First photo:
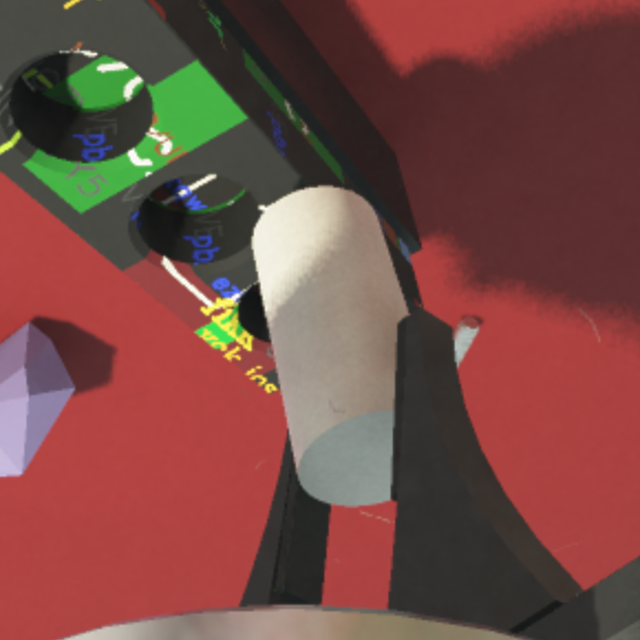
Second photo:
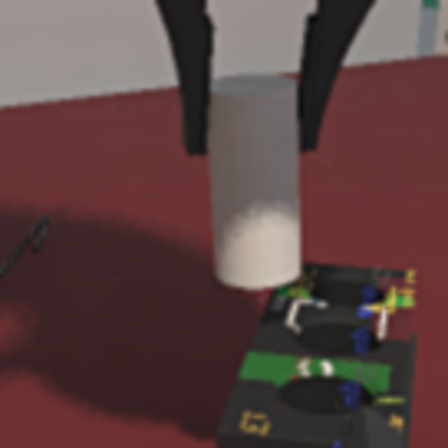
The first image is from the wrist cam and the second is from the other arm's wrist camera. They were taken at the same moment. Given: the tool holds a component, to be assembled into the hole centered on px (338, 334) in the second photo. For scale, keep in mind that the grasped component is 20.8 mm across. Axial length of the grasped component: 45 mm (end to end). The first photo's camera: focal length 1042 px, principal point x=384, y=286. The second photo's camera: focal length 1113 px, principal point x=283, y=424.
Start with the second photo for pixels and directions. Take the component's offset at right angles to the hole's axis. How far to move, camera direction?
3.8 mm toward the camera.
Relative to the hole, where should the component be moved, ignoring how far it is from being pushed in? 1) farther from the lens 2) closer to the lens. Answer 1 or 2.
2
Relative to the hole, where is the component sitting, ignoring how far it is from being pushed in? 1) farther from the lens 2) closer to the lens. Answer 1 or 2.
1
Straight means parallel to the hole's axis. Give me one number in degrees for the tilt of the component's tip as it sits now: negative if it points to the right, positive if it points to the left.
-3.8°
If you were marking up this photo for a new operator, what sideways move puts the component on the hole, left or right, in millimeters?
Right, 20.6 mm
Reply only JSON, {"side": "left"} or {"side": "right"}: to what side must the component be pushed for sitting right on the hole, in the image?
{"side": "right"}
